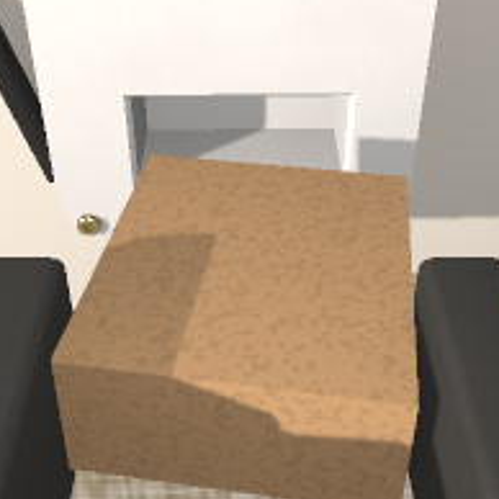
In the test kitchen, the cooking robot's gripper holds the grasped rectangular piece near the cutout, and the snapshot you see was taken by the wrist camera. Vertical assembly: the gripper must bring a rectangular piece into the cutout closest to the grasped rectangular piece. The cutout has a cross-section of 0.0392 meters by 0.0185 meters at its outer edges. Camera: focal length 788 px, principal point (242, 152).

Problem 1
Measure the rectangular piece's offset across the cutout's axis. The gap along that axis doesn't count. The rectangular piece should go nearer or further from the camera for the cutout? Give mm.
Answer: Further, 5 mm.
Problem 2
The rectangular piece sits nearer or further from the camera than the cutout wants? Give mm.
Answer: Nearer, 5 mm.
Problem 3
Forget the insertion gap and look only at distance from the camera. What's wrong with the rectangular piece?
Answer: Too close to the camera.
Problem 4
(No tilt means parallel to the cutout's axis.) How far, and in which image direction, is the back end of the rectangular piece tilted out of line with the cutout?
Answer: 9° to the left
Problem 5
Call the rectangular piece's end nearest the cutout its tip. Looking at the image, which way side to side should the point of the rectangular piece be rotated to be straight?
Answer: Left
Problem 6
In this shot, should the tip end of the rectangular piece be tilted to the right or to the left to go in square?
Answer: It should be tilted to the left.
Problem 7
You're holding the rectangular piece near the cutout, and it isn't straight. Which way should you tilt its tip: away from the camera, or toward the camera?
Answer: toward
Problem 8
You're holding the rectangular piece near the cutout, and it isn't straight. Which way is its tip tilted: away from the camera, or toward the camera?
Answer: away
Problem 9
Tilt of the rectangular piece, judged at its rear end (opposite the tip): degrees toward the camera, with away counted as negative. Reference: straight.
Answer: 4°
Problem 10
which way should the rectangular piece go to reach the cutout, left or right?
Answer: left
